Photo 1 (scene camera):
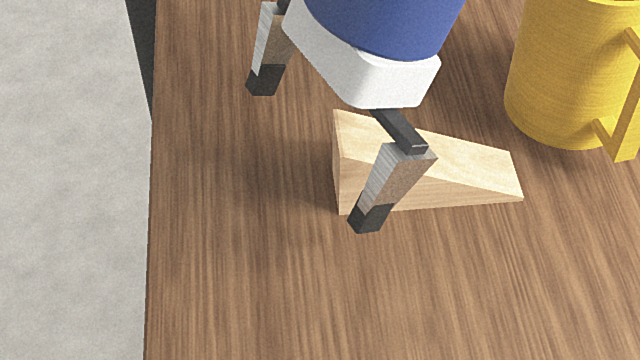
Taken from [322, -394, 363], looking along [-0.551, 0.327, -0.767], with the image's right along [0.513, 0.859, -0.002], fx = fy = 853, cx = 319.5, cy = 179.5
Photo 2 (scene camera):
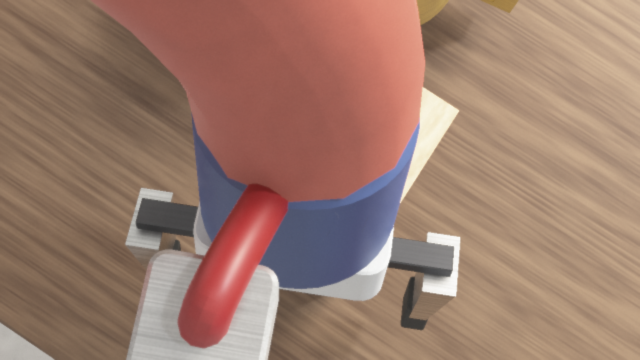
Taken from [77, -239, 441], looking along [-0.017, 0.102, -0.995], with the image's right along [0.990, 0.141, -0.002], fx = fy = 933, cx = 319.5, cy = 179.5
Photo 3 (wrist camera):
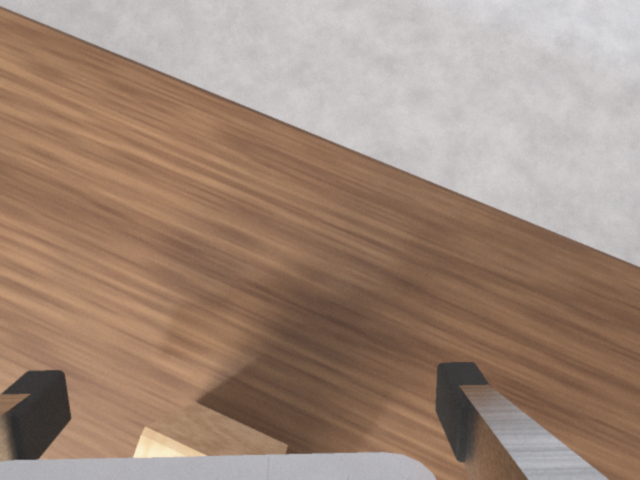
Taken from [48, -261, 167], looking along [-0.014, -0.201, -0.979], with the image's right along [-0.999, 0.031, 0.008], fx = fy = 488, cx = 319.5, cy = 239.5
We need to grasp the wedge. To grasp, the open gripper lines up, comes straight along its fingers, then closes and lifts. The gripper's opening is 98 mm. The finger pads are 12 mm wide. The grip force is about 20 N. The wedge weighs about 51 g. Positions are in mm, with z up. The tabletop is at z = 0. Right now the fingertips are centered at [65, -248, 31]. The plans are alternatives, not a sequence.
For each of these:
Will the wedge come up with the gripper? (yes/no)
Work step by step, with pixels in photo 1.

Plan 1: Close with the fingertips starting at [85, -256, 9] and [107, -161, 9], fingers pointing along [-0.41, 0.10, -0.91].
Open fingertips: [314, 211] and [485, 168]
Their height above the table: 9 mm
Way in: a finger hits the wedge at [493, 177].
Answer: no

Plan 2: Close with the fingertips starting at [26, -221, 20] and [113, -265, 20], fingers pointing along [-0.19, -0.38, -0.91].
Open fingertips: [314, 102] and [327, 243]
Their height above the table: 20 mm
Way in: clear.
The fingers overlap it by 28 mm from their tips.
Width at the pads: 32 mm
Once gripped, the pads press on it head-on.
Weight: about 51 g
Center of mass: [401, 167]
The pads can hold that.
Answer: yes

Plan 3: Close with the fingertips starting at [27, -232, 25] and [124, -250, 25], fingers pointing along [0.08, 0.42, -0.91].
Open fingertips: [298, 105] and [366, 239]
Their height above the table: 25 mm
Way in: clear.
The fingers overlap it by 11 mm from their tips.
They only catch its edge, so the first finger pushes it aside.
Answer: no

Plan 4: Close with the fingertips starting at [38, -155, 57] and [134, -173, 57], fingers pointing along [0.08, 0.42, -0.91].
Open fingertips: [428, 24] and [515, 148]
Their height above the table: 57 mm
Way in: clear.
Between the pads: nothing. They close 43 mm to the side of it.
Answer: no

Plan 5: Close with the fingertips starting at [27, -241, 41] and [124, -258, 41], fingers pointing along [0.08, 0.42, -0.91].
Open fingertips: [284, 91] and [352, 227]
Their height above the table: 41 mm
Way in: clear.
Between the pads: nothing. They close 4 mm to the side of it.
Answer: no

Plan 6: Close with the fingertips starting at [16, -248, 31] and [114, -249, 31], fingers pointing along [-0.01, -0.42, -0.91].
Open fingertips: [263, 96] and [357, 218]
Their height above the table: 31 mm
Way in: clear.
The fingers overlap it by 21 mm from their tips.
They meet a corner or a slope.
That's too steep for friction to hold.
Answer: no

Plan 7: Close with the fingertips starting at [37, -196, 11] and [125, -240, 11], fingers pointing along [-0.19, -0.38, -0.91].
Open fingertips: [362, 110] and [382, 249]
Their height above the table: 11 mm
Way in: clear.
The fingers overlap it by 25 mm from their tips.
Width at the pads: 33 mm
Once gripped, the pads press on it head-on.
Weight: about 51 g
Center of mass: [401, 167]
The pads can hold that.
Answer: yes

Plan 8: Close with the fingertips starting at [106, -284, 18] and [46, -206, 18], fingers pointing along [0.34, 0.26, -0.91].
Open fingertips: [287, 251] and [356, 118]
Their height above the table: 18 mm
Way in: clear.
The fingers overlap it by 22 mm from their tips.
They meet a corner or a slope.
That's too steep for friction to hold.
Answer: no
